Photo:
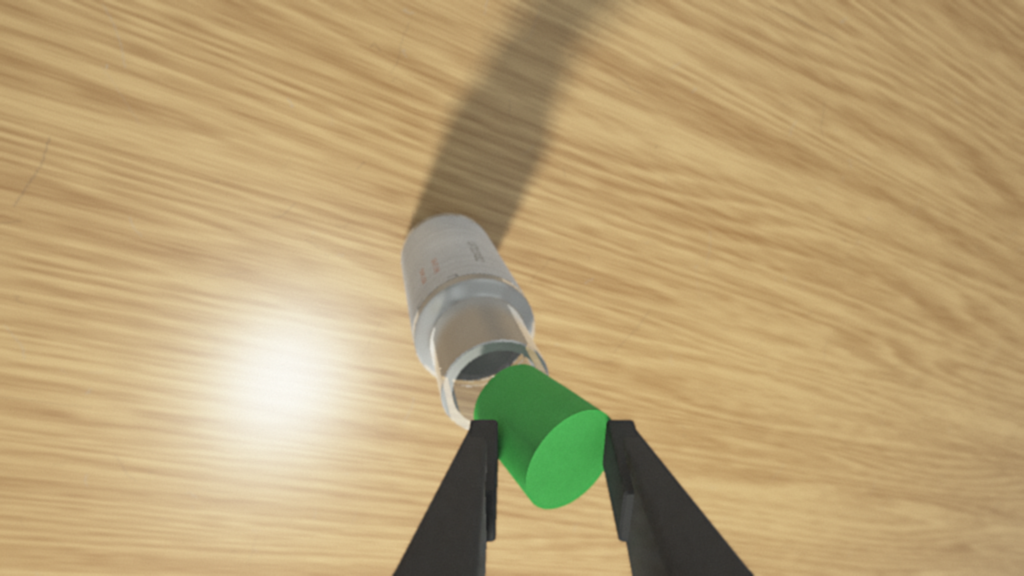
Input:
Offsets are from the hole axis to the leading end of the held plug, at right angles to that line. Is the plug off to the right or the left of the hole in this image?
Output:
The right
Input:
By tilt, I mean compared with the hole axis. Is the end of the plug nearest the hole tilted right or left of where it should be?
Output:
left
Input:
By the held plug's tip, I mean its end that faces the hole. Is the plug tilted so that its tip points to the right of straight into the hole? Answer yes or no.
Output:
no
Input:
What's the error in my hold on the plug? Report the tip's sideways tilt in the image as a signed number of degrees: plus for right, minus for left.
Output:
-18.3°
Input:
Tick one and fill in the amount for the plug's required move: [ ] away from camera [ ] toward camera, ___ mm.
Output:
Away from camera, 1 mm
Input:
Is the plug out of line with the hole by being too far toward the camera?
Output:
Yes
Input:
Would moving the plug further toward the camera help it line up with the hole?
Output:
No
